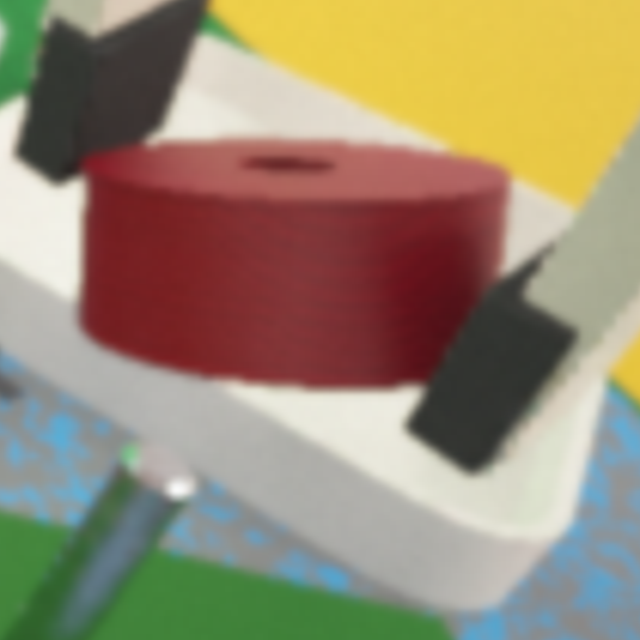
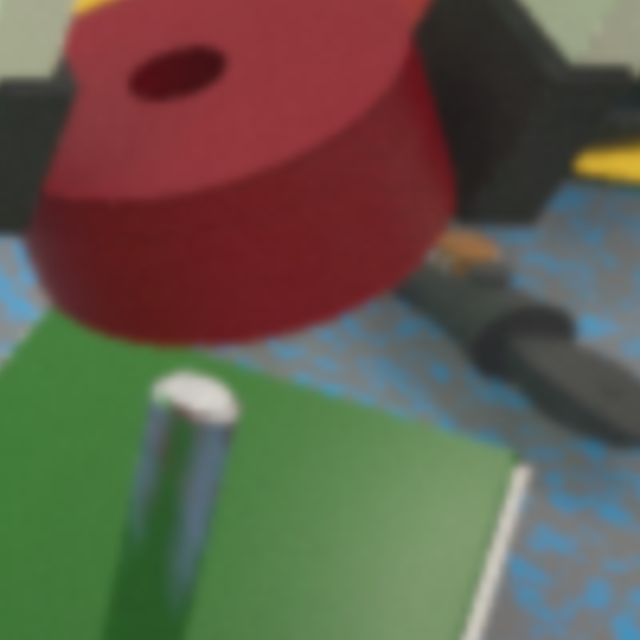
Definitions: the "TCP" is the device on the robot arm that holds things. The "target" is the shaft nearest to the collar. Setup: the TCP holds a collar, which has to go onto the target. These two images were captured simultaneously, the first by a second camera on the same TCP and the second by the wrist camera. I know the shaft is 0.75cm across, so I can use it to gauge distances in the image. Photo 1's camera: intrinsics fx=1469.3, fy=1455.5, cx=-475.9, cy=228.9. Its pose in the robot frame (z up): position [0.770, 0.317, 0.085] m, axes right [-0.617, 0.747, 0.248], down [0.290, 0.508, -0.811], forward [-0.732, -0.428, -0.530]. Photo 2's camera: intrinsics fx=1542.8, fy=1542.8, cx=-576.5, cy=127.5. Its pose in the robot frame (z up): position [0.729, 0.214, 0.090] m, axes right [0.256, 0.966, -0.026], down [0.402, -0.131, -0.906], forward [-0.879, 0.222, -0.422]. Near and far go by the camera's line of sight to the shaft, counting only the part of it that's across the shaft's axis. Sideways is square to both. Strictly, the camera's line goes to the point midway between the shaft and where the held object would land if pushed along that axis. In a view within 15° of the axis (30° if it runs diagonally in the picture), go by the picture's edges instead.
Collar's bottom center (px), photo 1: (273, 335)
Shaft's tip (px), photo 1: (163, 463)
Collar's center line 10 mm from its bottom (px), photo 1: (280, 233)
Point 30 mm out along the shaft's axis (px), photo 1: (324, 222)
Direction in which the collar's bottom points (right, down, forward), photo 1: [0.04, 0.98, 0.20]
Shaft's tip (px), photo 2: (197, 392)
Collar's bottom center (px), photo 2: (229, 220)
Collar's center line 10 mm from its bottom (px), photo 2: (198, 133)
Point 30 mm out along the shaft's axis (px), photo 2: (262, 101)
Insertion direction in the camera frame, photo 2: [0.03, 0.91, 0.42]
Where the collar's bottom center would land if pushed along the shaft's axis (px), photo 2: (195, 375)
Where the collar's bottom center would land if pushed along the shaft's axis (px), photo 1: (187, 463)
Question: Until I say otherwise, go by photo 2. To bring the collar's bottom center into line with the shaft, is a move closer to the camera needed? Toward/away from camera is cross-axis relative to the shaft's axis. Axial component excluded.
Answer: Yes
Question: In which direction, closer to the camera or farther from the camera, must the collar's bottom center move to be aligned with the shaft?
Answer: Closer
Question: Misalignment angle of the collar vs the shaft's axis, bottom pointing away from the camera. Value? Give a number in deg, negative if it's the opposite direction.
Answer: 15
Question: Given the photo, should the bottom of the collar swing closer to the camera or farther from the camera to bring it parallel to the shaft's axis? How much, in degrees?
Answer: 15° closer
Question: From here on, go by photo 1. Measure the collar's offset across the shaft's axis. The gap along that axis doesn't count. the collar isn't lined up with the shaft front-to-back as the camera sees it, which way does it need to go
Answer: forward, toward the camera
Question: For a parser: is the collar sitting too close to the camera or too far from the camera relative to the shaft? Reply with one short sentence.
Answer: It is too far from the camera.
